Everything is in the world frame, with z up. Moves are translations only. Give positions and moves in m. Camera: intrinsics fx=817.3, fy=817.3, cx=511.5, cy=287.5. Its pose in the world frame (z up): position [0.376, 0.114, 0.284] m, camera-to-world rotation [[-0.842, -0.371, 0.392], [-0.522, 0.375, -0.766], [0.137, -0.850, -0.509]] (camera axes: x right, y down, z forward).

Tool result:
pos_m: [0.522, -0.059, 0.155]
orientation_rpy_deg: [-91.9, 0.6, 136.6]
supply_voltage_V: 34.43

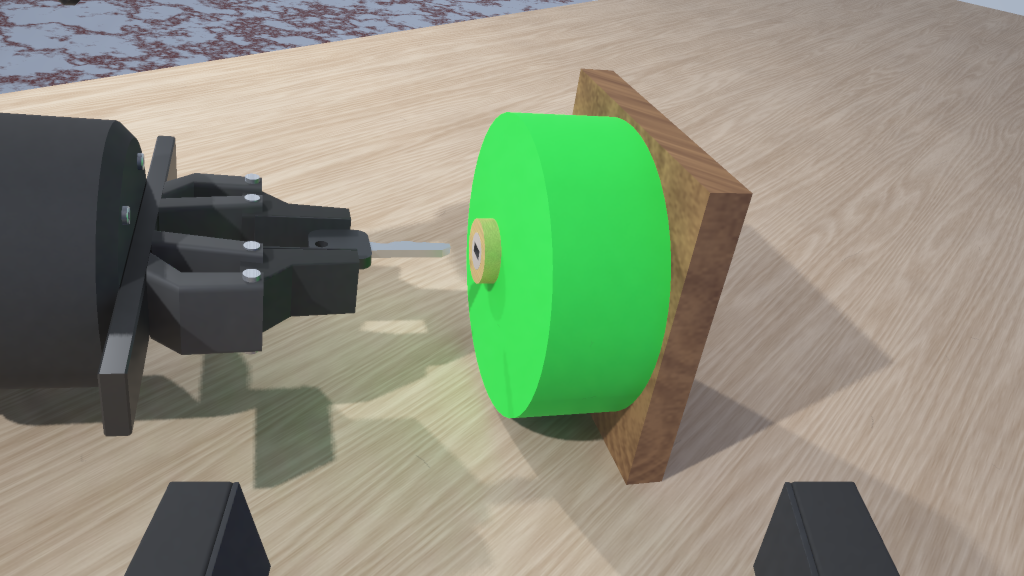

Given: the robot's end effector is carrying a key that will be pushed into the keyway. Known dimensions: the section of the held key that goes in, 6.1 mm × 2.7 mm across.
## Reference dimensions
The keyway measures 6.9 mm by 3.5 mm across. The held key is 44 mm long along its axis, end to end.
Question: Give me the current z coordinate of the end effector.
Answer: 0.155 m

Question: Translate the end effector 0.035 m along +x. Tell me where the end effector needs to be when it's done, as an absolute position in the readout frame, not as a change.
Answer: [0.557, -0.059, 0.155]
